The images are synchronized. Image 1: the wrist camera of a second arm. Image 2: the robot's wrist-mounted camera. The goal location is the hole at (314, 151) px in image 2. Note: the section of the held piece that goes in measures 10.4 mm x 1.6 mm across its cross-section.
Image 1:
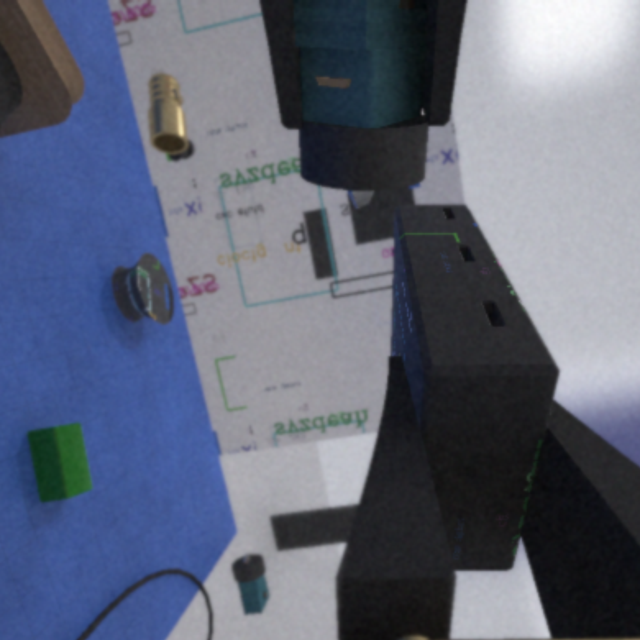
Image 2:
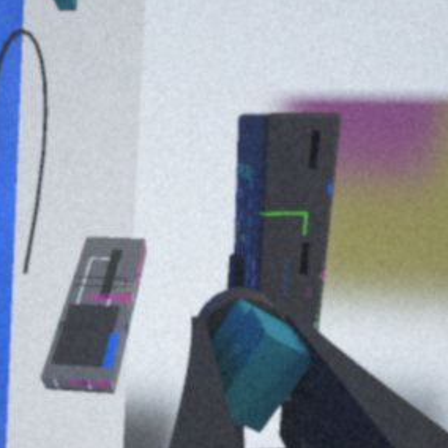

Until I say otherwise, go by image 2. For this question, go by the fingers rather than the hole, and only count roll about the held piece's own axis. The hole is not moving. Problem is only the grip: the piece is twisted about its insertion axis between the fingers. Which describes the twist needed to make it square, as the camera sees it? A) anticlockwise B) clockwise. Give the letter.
A
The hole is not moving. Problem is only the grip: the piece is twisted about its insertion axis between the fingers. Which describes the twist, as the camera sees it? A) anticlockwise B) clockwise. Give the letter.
B
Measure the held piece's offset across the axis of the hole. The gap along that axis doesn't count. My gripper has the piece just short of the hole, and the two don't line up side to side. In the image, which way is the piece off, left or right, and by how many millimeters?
Left, 25.5 mm
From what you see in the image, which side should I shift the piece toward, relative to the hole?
The right
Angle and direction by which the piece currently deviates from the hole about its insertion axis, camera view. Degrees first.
31° clockwise
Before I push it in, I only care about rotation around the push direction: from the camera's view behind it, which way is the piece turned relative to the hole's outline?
Clockwise
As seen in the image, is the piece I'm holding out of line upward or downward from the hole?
downward
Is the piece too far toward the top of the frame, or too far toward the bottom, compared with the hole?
Too far toward the bottom
